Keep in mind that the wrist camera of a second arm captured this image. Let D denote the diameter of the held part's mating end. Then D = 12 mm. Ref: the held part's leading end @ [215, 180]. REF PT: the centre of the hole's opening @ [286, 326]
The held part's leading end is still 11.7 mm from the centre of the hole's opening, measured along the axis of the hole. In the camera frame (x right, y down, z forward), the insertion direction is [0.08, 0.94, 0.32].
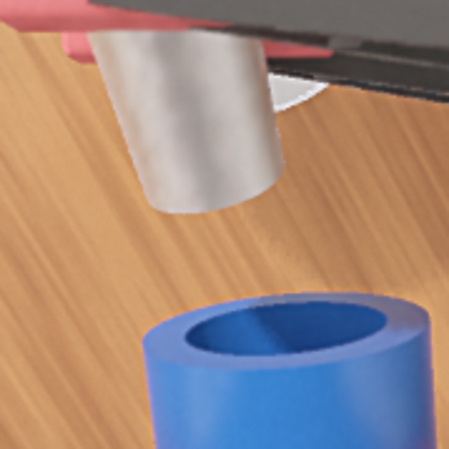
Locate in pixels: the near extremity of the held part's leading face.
[219, 208]
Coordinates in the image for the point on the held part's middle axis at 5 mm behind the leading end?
[196, 110]
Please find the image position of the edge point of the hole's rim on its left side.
[184, 336]
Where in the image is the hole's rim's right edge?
[387, 317]
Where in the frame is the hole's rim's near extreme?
[290, 354]
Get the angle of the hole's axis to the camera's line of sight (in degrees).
75
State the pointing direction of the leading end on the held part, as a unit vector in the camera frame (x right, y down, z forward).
[0.21, 0.81, 0.55]
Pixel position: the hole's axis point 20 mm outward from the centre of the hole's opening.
[260, 44]
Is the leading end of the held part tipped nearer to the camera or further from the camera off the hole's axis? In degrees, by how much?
15° further
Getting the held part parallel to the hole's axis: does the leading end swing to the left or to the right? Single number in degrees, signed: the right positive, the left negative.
-8
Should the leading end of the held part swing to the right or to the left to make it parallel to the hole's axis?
left
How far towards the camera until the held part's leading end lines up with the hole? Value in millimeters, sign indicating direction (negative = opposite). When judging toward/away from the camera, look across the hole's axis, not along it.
-4
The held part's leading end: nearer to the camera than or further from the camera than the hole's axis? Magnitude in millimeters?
4 mm nearer
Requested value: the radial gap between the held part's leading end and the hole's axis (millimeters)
6
